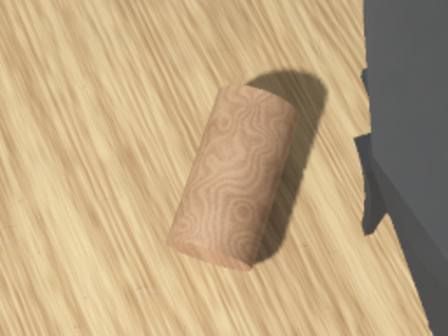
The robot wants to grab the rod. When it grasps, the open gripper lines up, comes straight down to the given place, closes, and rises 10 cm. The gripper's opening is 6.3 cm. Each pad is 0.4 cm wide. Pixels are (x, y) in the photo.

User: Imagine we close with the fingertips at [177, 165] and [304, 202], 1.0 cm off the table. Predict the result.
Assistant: It's held firmly, and lifts cleanly.
